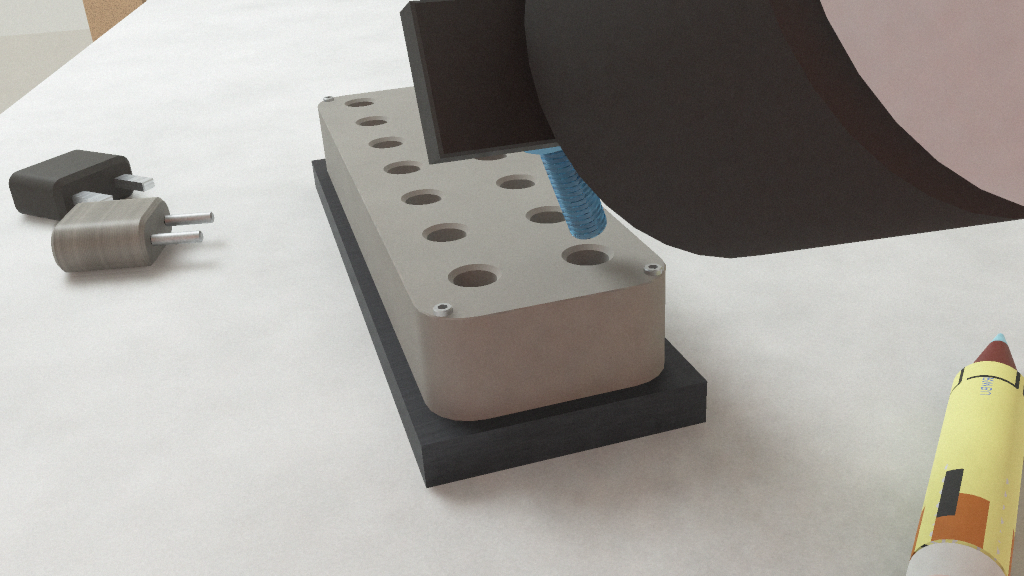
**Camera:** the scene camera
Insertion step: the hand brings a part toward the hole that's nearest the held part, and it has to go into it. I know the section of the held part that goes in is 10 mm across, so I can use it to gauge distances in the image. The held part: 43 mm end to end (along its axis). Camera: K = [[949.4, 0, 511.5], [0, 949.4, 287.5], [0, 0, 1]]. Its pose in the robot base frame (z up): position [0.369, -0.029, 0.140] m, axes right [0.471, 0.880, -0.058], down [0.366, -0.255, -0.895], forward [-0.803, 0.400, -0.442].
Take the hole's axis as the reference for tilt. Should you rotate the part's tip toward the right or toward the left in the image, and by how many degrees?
Toward the left, 13°

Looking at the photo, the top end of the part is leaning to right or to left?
left

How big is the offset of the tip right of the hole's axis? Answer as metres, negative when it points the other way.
0.000
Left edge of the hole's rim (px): [566, 255]
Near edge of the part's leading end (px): [590, 239]
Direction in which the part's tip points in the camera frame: [0.31, 0.62, 0.72]

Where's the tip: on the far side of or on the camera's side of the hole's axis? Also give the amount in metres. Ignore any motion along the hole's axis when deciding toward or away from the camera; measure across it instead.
0.001 m to the camera's side

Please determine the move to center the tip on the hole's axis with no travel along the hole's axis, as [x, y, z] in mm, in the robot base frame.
[-0.9, 0.1, 0.0]
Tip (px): [588, 225]
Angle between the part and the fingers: 55°

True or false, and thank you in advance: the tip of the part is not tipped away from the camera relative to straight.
False

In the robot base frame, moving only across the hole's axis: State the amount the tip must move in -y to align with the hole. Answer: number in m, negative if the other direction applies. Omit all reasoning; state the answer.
0.000
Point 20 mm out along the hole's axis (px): [585, 180]
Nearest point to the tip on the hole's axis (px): [586, 224]
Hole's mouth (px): [587, 254]
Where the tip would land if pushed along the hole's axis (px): [589, 255]

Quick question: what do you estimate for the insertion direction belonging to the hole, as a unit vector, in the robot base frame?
[0.00, 0.00, -1.00]
